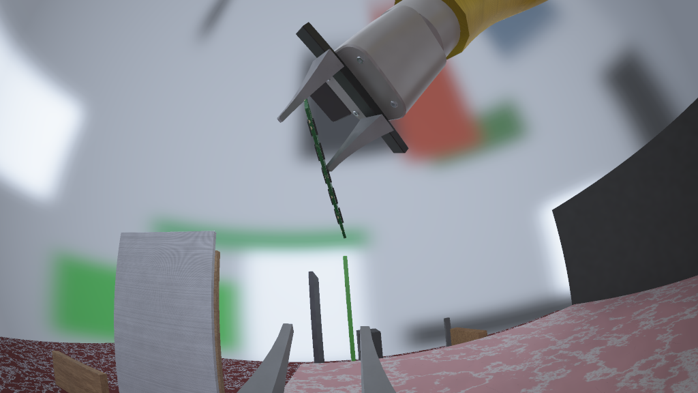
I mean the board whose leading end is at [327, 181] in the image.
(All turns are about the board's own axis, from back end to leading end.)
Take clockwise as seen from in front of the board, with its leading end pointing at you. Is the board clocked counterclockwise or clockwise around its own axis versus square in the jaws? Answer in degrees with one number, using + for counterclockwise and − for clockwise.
-25
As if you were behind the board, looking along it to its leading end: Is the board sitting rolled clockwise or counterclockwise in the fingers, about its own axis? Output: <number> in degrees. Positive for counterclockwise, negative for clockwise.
25
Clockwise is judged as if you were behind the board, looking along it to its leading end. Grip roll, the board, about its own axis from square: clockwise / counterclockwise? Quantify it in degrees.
25° counterclockwise
